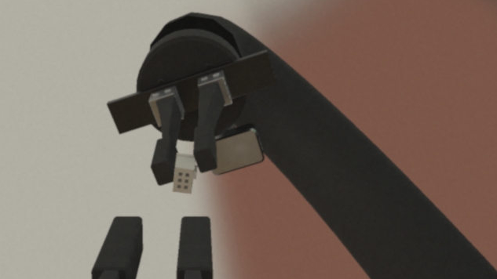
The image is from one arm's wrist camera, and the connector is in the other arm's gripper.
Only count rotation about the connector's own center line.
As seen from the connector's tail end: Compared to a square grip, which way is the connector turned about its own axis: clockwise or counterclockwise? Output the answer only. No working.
Counterclockwise
